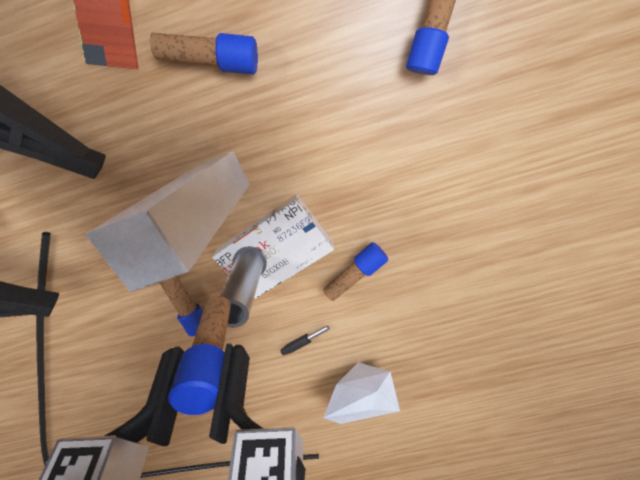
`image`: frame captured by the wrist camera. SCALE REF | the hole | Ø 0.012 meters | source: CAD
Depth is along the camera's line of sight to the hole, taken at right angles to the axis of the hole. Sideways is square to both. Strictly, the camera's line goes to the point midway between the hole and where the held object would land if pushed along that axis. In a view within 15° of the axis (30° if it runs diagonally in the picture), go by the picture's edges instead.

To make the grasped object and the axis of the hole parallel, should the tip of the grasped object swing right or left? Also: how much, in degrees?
right, 6.5°

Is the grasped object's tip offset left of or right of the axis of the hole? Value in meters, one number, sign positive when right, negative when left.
-0.007

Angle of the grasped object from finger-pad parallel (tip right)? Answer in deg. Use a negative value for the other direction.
-7.9

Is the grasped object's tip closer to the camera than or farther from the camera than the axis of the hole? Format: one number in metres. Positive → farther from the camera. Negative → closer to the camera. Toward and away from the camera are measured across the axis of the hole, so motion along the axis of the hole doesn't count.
-0.003

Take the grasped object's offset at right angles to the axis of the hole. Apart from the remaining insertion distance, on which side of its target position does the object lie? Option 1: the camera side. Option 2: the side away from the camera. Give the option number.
1

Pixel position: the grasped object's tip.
(218,305)

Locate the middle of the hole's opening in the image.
(231,313)

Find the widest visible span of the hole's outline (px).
27 px

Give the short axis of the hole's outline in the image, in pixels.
20 px

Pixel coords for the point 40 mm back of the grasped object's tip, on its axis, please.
(198,384)

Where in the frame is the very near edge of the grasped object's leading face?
(221,296)

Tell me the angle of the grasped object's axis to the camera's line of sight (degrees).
40.1°

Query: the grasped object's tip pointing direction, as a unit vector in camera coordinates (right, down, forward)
[-0.14, -0.44, 0.89]

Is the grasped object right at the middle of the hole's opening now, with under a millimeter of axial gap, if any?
yes

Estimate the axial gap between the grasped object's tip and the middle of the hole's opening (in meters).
0.001 m

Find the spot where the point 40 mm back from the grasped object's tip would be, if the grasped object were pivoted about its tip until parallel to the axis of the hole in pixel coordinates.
(183,382)

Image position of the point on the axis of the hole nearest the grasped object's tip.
(230,314)

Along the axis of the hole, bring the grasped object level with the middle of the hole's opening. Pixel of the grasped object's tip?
(218,304)
